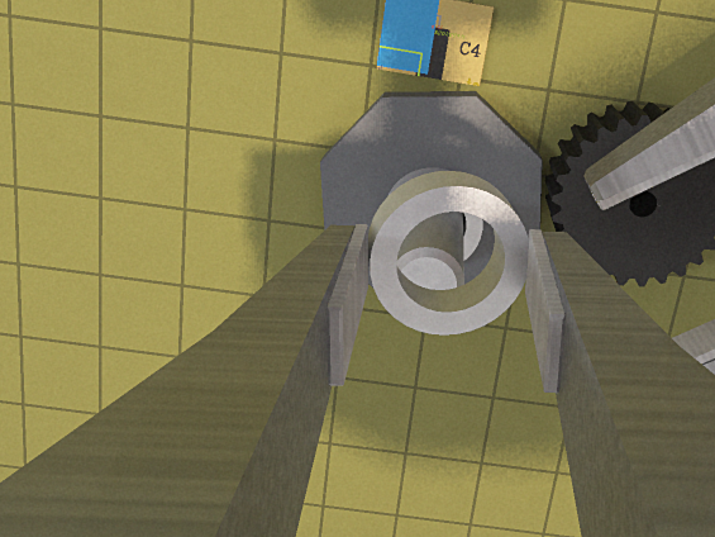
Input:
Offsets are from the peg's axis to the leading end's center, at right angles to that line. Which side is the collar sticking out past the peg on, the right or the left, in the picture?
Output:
right
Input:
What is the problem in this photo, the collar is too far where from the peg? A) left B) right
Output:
B
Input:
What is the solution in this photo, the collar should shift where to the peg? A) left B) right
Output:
A
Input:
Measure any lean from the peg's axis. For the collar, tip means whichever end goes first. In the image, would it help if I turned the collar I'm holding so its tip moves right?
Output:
Yes
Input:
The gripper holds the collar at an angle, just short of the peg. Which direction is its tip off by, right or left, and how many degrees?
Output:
Left, 10 degrees
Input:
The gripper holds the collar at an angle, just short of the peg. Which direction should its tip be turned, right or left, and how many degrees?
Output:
Right, 10 degrees
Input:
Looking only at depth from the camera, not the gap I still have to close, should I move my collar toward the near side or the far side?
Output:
Toward the far side.
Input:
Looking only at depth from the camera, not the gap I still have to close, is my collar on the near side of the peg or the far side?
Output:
It's on the near side.
